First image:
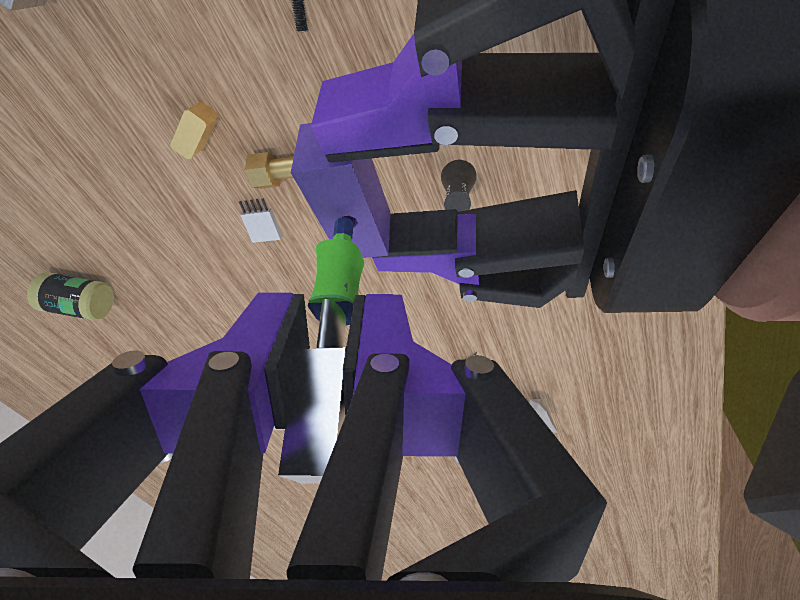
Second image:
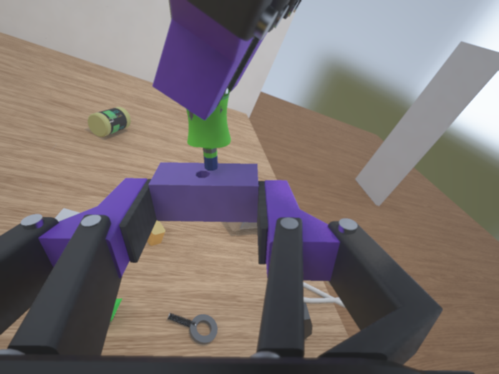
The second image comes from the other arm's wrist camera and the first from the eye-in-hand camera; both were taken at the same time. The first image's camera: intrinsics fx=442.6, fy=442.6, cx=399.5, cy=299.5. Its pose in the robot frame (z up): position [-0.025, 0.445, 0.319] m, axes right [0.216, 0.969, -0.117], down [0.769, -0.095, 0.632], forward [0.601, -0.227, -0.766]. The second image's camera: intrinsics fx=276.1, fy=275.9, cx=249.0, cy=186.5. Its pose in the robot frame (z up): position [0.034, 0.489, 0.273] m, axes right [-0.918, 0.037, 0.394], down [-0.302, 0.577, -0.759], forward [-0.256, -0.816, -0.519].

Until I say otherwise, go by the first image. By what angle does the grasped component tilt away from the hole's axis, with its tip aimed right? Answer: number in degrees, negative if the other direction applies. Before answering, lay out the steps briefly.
Tip at (344, 222)
50 mm back along its center line: (322, 424)
If it were straight, that would be at (322, 424)
The difference has a component of 0.0 px right
At about 5.16 px/mm, that's 0.0 / 5.16 = 0.0 mm
Its back end leans asin(0.0 / 50) = 0° that way
Final answer: 0
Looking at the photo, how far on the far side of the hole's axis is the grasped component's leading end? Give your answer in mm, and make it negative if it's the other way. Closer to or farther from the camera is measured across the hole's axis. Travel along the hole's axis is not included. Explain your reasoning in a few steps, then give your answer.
The first image: tip at (344, 222), hole at (348, 222)
The second image: tip at (211, 167), hole at (202, 173)
Let g be the gap along the axis, d the offset away from the first image's camera, and s the offset to the right in the first image
s ≈ -1.0 mm
In the first image it looks 0.3 mm out along the axis: 0.79 g + 0.62 d = 0.3
In the second image it looks 3.1 mm across the axis (right is positive): -0.84 d - 0.54 s = 3.1
Solving: g = 2.8 mm, d = -3.0 mm
Final answer: -3.0
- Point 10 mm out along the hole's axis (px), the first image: (344, 254)
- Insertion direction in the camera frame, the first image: [0.03, -0.88, 0.48]
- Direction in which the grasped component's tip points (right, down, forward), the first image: [0.03, -0.88, 0.48]
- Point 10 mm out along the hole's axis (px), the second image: (200, 147)
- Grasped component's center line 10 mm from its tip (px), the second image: (209, 140)
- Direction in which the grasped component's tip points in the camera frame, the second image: [-0.02, 0.82, 0.58]
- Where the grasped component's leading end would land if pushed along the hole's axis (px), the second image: (211, 174)
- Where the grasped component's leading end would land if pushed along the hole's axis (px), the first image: (345, 214)
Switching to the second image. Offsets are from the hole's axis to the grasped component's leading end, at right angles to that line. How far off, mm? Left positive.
-3.1 mm
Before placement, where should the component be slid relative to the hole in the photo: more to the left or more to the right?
It should be slid more to the left.
